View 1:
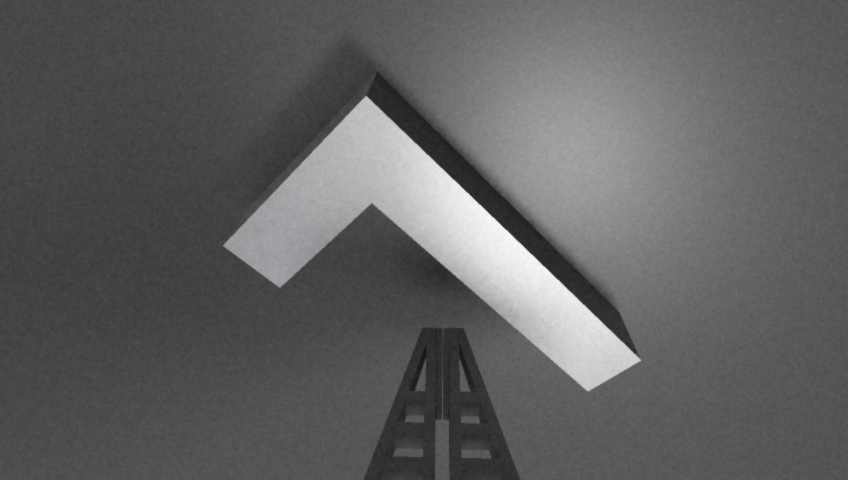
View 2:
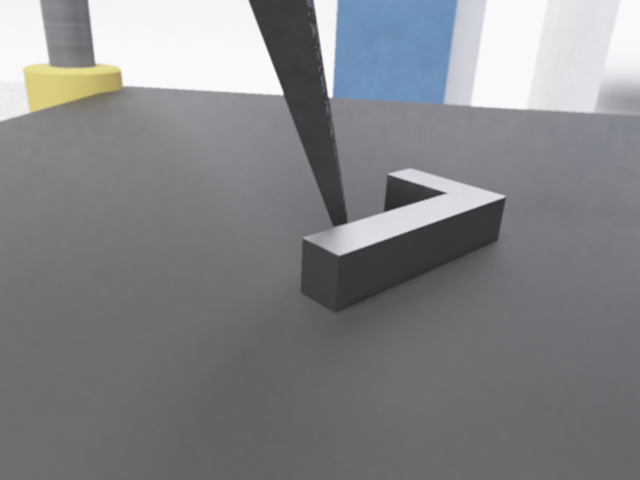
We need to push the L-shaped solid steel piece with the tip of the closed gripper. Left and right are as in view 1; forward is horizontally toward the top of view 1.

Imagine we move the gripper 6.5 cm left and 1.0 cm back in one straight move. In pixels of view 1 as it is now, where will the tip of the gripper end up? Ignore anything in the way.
[198, 356]

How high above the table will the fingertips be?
1.1 cm

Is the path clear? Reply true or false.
true
